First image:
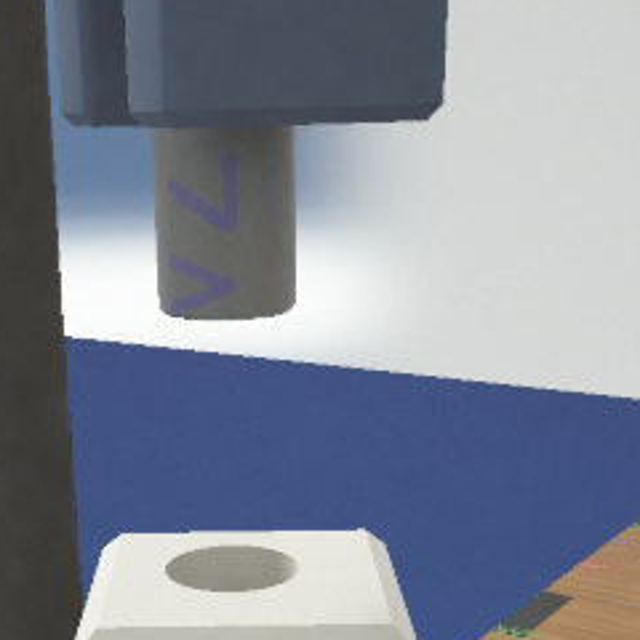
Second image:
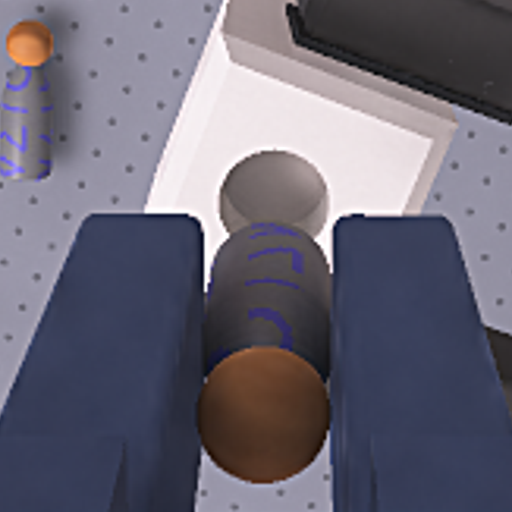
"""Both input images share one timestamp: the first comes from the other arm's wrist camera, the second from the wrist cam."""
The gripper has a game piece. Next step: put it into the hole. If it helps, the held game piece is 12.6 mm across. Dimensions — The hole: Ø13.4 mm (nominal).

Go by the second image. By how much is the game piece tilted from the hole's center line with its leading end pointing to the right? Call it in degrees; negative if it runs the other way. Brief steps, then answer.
Leading end at (270, 277)
30 mm back along its center line: (264, 400)
If it were straight, that would be at (264, 400)
The difference has a component of 0.0 px to the left
At about 11.72 px/mm, that's 0.0 / 11.72 = 0.0 mm
Its rear end leans asin(0.0 / 30) = 0° that way
Answer: 0
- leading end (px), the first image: (226, 310)
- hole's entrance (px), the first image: (231, 567)
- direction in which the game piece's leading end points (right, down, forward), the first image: [0.02, 0.93, 0.37]
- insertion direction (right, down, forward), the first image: [0.02, 0.93, 0.37]
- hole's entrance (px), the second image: (273, 203)
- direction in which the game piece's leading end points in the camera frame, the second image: [-0.03, -0.23, 0.97]
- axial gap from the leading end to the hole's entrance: 25.2 mm
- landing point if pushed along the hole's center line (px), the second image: (273, 203)
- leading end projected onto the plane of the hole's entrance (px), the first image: (231, 567)
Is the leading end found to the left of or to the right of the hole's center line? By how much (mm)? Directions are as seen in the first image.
0.0 mm
